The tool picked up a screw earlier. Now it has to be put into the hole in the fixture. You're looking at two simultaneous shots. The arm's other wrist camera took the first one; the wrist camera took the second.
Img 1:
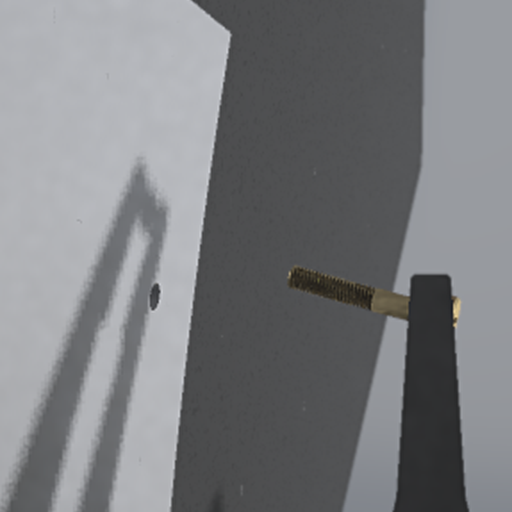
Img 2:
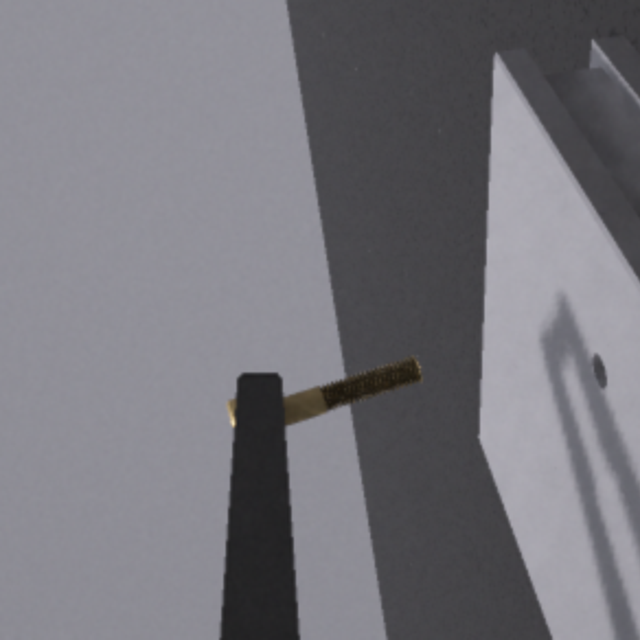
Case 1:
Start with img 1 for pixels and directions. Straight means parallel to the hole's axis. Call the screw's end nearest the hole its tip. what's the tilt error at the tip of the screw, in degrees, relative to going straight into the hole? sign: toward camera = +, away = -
-4.9°
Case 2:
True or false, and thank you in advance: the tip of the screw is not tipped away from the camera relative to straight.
False
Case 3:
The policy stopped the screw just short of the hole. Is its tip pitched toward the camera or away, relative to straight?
Its tip is pitched away from the camera.
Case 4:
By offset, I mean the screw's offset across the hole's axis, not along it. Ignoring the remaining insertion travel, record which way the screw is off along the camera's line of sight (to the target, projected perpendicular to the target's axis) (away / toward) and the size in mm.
Toward, 1.8 mm
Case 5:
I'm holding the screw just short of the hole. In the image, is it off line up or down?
up
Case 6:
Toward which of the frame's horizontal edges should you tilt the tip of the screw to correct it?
Toward the bottom edge
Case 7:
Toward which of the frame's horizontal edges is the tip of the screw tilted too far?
Toward the top edge
